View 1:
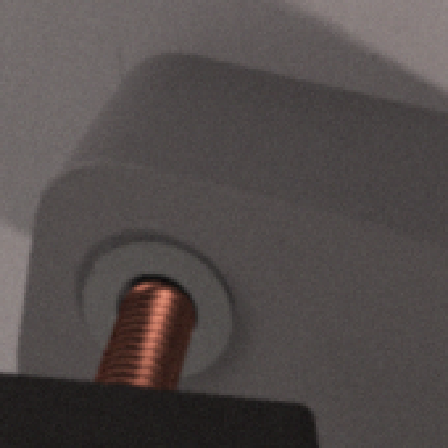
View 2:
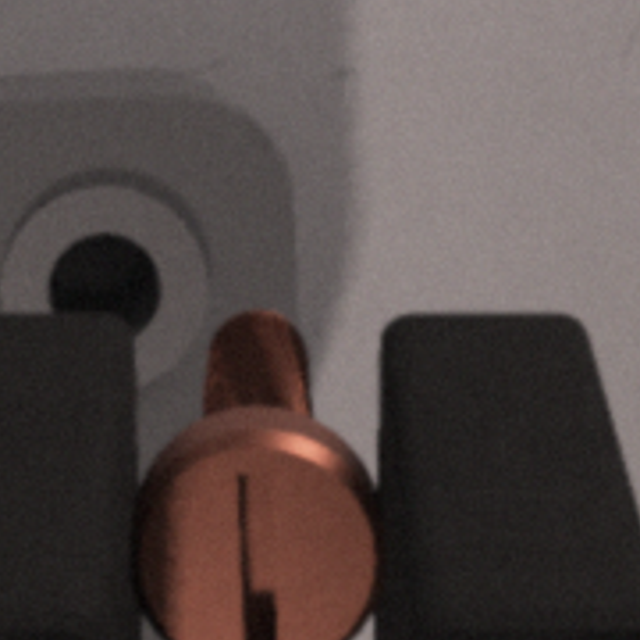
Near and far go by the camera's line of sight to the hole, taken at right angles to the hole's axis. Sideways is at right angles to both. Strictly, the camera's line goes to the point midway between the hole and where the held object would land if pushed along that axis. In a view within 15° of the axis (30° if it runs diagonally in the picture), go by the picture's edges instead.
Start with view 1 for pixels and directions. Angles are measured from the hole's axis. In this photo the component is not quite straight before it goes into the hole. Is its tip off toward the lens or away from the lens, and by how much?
Toward the lens, 6°
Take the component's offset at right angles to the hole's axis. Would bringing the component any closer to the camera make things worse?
Yes
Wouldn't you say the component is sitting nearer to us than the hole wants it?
Yes
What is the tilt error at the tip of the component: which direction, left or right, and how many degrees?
Left, 5°
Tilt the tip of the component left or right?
Right
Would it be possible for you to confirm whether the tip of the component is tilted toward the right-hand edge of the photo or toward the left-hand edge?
It is tilted toward the left-hand edge.
